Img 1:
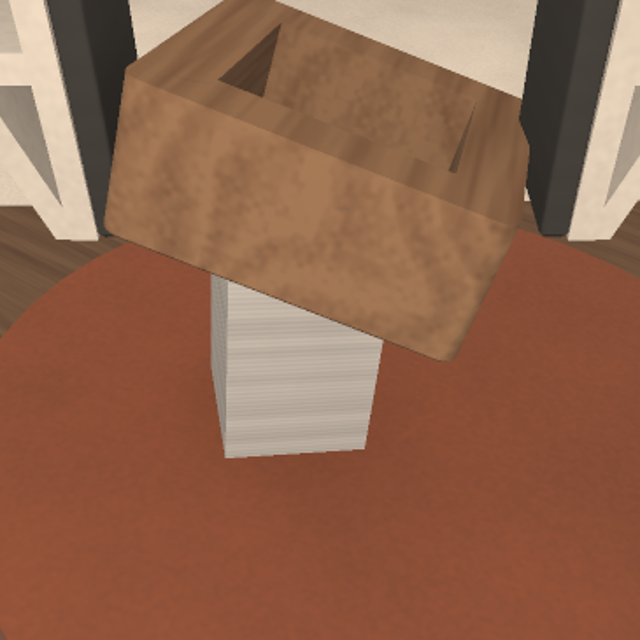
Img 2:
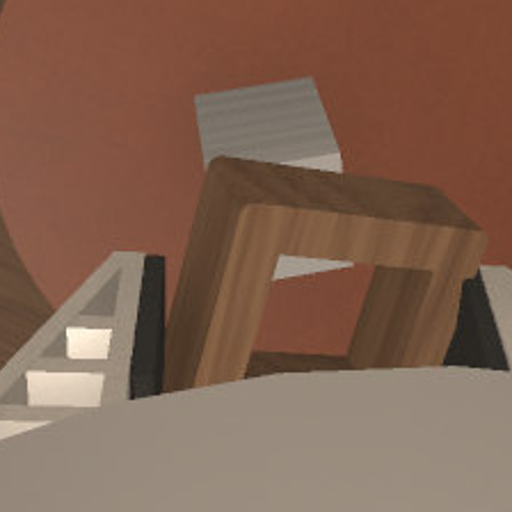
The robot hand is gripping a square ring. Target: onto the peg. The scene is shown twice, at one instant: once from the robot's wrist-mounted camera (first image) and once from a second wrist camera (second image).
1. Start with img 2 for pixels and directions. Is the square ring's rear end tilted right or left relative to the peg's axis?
Right

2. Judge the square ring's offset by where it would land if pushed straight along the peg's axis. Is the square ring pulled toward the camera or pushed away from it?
pushed

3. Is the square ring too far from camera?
Yes

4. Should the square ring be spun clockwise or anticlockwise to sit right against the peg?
anticlockwise

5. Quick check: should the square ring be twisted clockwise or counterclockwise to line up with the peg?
counterclockwise

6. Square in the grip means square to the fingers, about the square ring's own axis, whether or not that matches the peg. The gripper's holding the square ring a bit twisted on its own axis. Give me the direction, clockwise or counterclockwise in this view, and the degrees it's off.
Clockwise, 12.5°

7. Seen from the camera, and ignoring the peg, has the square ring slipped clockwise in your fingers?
Yes

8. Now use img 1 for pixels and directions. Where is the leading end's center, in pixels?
(317, 225)

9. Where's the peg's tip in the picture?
(298, 236)

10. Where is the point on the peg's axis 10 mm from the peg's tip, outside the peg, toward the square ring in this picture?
(307, 124)

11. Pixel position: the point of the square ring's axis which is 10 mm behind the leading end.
(356, 103)

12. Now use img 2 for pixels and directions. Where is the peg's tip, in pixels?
(282, 222)

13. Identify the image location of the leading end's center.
(297, 284)

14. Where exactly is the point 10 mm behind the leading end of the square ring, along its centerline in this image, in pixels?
(331, 333)

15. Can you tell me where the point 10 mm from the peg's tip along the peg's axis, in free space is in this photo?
(295, 272)

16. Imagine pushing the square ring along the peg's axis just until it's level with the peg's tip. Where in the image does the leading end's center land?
(292, 263)

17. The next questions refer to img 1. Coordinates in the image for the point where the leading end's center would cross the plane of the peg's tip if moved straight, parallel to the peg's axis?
(313, 270)

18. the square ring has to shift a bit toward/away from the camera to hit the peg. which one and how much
away, 5 mm
